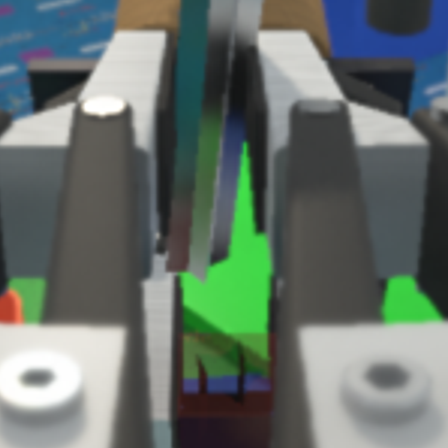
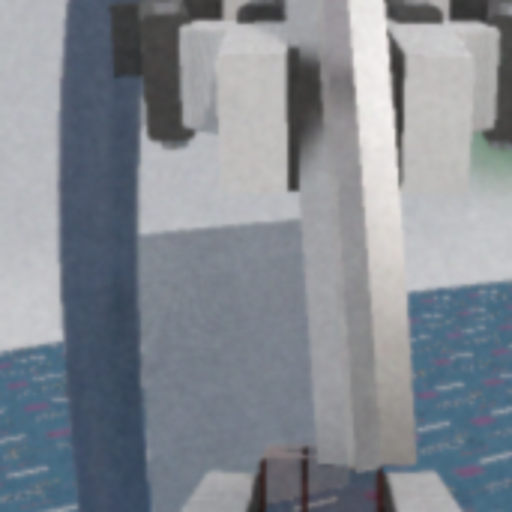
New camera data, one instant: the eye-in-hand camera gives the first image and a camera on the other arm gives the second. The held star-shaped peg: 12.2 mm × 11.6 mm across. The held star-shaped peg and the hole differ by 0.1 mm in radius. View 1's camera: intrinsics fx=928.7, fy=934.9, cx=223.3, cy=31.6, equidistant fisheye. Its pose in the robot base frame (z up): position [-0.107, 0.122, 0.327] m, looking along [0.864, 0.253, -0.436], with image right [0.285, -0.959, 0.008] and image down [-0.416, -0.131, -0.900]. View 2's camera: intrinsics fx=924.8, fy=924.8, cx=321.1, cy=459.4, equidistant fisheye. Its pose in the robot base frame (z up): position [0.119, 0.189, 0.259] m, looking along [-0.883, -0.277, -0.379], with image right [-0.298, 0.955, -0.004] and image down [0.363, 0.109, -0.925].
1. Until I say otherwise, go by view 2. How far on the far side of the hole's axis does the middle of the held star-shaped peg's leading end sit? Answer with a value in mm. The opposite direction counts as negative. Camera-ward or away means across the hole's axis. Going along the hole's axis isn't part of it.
-23.0
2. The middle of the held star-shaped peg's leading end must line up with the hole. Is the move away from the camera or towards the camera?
Away
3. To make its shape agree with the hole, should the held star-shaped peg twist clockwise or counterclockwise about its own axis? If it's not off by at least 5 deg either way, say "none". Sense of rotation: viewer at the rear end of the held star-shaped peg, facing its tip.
none
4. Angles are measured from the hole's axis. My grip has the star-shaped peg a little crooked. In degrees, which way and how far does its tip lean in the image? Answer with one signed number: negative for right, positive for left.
-4°
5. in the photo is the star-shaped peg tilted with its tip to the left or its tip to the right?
right
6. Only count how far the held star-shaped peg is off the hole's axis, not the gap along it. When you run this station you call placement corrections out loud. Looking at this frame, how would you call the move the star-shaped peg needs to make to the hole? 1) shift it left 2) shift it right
1
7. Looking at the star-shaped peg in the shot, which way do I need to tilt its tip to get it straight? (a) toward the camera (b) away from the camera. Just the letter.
a
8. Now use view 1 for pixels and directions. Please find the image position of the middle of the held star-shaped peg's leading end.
(194,258)
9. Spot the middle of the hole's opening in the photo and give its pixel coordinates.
(228,372)
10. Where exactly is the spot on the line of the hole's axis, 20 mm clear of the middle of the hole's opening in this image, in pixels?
(230,310)
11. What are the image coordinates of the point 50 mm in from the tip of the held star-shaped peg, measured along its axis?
(212,49)
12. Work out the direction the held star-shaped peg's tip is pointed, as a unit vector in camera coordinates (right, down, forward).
[-0.08, 0.78, 0.63]
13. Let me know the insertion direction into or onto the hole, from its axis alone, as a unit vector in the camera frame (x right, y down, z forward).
[-0.01, 0.76, 0.65]
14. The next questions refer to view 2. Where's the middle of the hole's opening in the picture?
(321,450)
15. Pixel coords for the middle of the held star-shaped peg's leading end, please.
(371,463)
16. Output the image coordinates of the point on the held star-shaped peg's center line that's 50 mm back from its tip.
(342,53)
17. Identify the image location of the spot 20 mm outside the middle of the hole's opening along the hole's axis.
(321,313)
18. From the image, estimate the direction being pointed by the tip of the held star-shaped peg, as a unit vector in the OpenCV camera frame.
[0.07, 0.98, 0.16]
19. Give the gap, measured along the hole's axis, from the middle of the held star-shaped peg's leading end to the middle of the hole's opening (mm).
1.2 mm
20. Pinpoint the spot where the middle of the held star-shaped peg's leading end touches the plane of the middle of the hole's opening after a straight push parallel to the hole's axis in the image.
(371,473)
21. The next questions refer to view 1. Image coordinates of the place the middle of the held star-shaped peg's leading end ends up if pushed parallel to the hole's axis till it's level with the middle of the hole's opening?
(194,262)
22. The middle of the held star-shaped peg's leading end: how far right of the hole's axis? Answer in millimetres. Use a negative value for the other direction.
-5.9
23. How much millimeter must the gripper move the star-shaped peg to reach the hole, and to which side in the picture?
5.9 mm to the right
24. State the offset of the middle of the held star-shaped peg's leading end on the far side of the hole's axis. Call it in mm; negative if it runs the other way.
23.2
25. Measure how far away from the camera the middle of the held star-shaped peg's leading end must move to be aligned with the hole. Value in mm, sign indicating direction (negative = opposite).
-23.2
